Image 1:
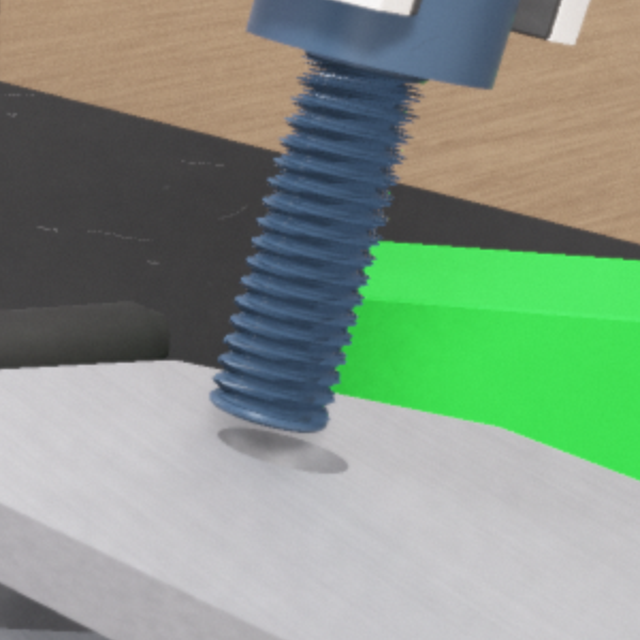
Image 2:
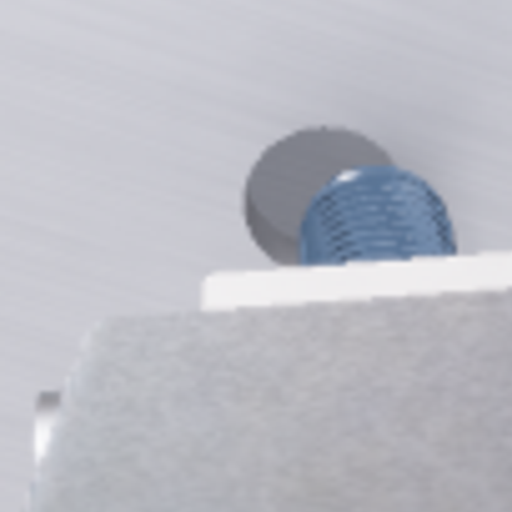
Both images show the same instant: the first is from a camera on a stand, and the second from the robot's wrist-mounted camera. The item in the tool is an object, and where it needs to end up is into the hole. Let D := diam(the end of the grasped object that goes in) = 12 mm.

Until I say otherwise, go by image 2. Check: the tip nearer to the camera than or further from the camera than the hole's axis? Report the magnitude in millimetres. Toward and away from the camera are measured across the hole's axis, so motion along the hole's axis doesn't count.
Further, 2 mm

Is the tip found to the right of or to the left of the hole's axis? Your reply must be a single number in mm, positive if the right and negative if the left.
4
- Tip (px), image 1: [266, 414]
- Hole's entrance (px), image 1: [283, 450]
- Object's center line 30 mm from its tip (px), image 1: [355, 103]
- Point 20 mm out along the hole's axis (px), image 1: [341, 244]
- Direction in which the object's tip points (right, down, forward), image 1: [-0.21, 0.92, 0.32]
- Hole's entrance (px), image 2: [323, 203]
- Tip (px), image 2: [375, 232]
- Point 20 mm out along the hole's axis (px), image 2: [324, 324]
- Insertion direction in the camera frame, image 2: [0.06, -0.59, 0.80]
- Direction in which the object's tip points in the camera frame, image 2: [0.05, -0.61, 0.79]
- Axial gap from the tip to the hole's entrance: 2 mm
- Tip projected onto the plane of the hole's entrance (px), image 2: [375, 220]
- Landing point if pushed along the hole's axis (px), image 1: [260, 435]

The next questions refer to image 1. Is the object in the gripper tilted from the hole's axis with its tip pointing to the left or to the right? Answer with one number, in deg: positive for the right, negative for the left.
0

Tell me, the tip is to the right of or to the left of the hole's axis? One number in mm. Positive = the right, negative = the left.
-2

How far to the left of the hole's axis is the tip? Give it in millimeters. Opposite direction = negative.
2
